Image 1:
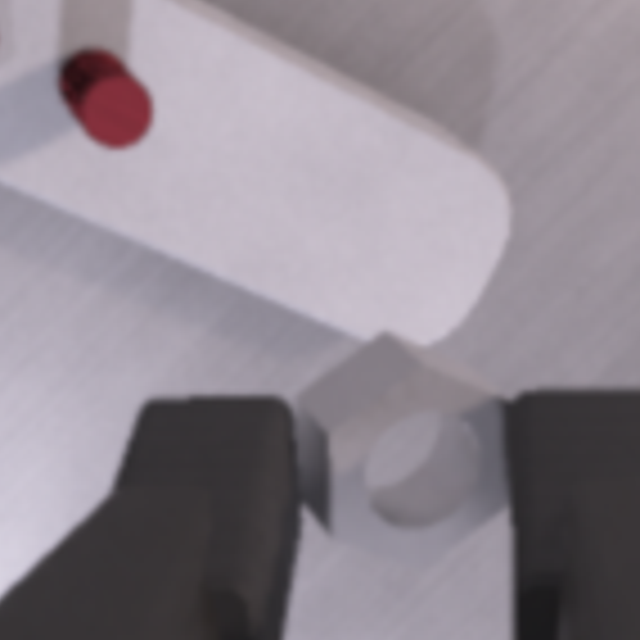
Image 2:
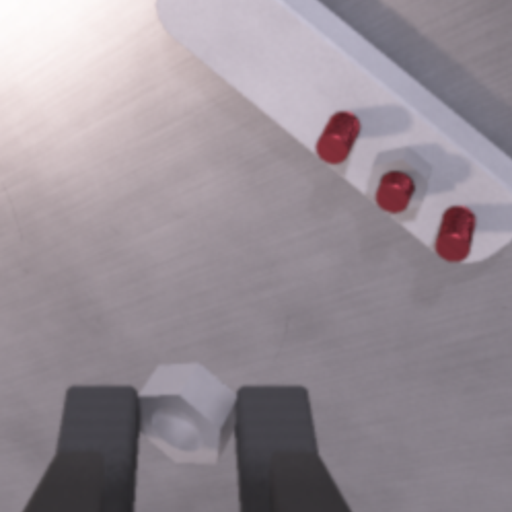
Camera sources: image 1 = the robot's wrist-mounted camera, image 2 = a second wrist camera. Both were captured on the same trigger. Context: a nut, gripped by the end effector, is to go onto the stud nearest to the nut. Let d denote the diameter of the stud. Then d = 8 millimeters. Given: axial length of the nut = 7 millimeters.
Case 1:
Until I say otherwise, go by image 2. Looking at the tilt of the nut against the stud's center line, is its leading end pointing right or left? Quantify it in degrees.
2 degrees right

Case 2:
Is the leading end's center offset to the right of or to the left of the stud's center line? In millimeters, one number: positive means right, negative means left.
-1

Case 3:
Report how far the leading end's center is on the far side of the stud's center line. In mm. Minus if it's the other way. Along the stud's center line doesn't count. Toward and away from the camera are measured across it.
0

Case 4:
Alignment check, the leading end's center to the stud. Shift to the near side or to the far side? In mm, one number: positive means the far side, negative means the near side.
0
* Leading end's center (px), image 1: (383, 430)
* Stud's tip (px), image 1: (118, 113)
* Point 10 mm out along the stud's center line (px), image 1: (140, 140)
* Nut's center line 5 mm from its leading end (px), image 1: (412, 460)
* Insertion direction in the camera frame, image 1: [-0.37, -0.46, 0.80]
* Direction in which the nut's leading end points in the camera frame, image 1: [-0.41, -0.44, 0.80]
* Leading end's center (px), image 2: (197, 396)
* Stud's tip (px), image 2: (331, 150)
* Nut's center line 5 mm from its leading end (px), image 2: (182, 420)
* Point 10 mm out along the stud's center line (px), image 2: (320, 171)
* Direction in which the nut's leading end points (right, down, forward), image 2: [0.43, -0.47, 0.77]
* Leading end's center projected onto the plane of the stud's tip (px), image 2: (330, 147)
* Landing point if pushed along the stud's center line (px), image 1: (122, 118)
